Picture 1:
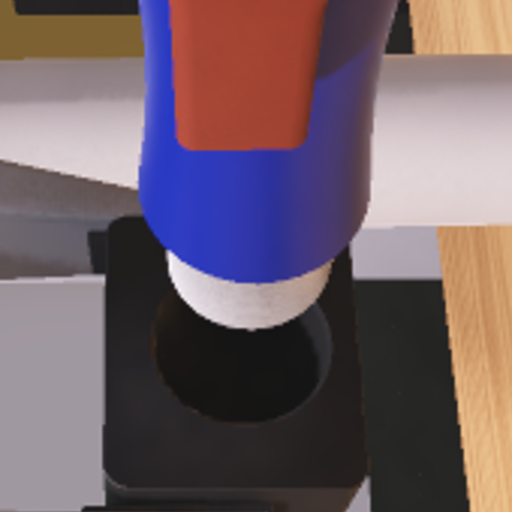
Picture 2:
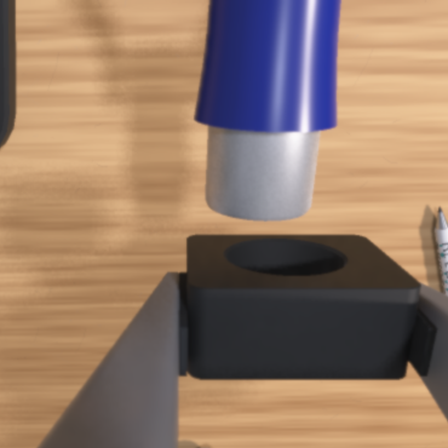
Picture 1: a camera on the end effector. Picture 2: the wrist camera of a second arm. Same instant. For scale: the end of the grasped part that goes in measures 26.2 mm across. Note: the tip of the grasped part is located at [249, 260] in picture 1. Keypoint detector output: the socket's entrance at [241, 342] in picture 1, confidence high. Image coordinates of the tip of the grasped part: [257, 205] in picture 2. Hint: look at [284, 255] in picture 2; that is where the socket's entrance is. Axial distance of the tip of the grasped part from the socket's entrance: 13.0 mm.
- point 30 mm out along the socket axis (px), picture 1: [263, 239]
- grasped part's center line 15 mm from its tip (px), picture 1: [252, 204]
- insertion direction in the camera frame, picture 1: [-0.08, 0.33, 0.94]
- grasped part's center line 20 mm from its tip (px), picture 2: [264, 122]
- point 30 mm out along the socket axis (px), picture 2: [293, 135]
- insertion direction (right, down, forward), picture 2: [0.00, 0.94, 0.35]
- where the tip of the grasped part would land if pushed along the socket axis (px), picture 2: [254, 255]
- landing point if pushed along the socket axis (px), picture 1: [240, 302]
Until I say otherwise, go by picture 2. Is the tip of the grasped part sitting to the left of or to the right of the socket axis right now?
left
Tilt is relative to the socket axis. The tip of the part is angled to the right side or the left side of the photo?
It is angled to the left side.
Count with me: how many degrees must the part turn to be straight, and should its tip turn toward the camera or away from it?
4 degrees, toward the camera.
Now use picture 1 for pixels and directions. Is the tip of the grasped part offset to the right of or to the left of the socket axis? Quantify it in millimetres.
1.5 mm left
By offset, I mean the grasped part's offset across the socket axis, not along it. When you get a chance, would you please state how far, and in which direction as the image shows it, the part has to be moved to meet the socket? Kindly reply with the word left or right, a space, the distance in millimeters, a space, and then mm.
right 1.5 mm
